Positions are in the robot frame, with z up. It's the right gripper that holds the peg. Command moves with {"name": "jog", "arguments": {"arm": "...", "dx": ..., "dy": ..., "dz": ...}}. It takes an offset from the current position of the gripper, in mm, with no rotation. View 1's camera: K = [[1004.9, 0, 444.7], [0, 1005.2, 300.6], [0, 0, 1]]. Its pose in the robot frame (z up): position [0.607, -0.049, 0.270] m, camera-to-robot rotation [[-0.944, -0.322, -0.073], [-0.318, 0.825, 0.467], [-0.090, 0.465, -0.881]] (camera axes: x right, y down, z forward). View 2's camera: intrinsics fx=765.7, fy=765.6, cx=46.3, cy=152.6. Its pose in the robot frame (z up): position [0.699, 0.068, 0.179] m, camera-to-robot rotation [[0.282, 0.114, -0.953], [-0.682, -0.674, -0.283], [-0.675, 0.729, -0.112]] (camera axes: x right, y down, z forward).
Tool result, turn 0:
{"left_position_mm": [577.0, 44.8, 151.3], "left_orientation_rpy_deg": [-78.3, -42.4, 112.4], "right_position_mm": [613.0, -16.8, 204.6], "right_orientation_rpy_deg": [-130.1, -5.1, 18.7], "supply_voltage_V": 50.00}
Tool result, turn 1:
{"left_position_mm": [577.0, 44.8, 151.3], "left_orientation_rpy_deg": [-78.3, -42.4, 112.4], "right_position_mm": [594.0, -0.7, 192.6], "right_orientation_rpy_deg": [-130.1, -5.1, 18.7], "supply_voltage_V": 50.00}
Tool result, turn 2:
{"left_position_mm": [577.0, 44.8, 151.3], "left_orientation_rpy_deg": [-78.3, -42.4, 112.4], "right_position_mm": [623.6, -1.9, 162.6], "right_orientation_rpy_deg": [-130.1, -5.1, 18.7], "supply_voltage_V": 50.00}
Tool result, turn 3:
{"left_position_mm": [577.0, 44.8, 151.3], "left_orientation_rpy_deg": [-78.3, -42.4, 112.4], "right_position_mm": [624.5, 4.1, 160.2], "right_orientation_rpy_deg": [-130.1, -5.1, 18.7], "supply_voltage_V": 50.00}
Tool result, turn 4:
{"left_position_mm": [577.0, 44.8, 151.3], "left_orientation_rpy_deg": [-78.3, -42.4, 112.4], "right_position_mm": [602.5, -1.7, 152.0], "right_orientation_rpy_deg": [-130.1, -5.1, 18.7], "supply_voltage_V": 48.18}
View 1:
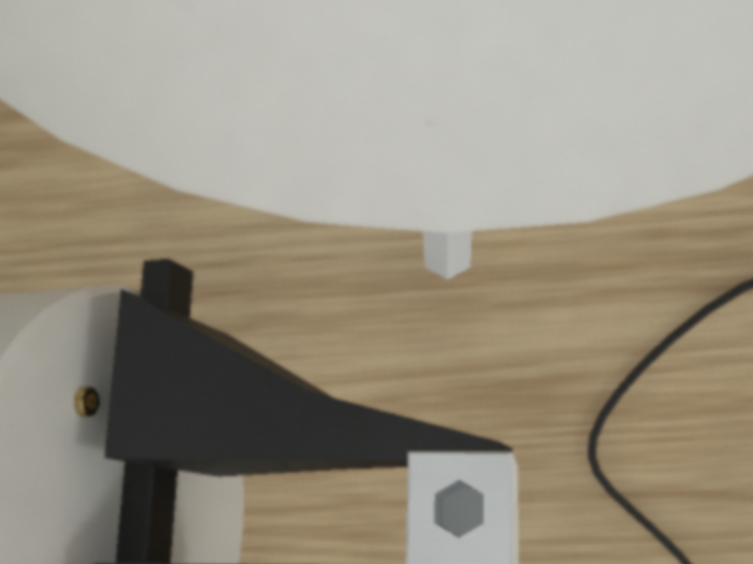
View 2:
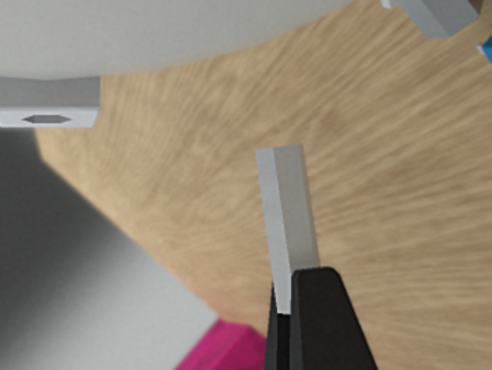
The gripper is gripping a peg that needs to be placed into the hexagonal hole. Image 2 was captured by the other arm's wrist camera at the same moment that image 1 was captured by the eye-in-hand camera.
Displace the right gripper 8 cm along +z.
{"name": "jog", "arguments": {"arm": "right", "dx": 0.0, "dy": 0.0, "dz": 80.0}}
